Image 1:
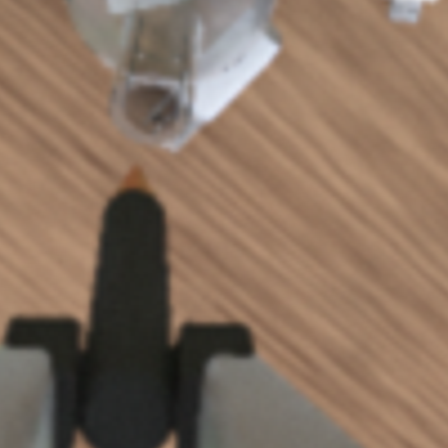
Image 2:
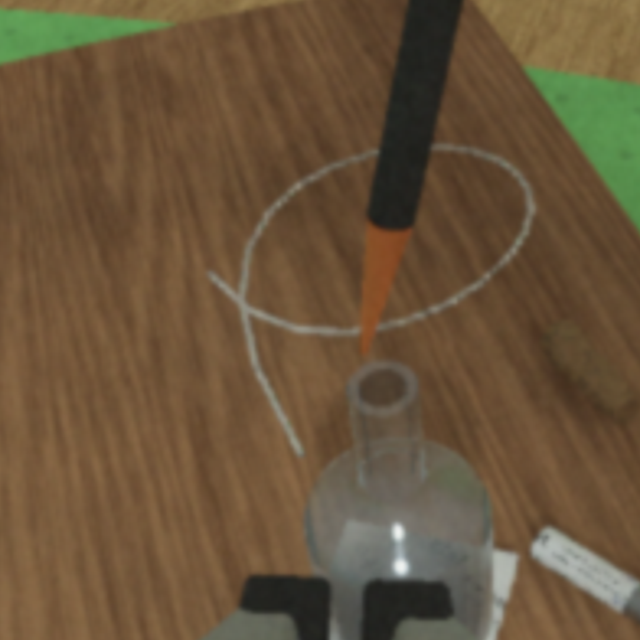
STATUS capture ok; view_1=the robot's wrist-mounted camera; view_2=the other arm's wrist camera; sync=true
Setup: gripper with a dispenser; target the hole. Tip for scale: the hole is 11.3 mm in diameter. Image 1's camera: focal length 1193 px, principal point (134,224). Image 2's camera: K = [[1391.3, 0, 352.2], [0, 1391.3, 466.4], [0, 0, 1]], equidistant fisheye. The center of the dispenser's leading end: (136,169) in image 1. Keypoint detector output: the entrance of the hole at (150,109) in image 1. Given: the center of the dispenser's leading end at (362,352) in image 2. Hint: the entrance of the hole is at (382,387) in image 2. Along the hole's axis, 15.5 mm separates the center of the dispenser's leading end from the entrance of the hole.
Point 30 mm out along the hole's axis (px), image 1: (137,198)
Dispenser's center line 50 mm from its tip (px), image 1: (132,249)
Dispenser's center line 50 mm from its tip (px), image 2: (404,149)
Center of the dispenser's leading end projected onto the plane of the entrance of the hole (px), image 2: (368,396)
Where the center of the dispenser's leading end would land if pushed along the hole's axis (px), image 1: (143,125)
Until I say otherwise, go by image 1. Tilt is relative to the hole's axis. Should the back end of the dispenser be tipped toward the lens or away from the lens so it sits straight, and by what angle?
Away from the lens, 21°
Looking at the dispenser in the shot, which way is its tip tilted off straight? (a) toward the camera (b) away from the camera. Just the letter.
b
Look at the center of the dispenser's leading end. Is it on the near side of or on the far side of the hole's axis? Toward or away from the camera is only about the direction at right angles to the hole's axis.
Far side
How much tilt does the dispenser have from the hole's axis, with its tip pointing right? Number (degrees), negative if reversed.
-2
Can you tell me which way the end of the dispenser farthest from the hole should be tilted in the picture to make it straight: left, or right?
Left
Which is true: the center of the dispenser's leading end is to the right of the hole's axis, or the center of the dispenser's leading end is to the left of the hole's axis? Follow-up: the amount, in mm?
Left, 1 mm
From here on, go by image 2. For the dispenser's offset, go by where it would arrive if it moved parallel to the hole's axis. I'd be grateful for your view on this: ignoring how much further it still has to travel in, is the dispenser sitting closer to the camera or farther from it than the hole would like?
closer
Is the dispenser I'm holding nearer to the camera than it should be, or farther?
It's nearer than it should be.
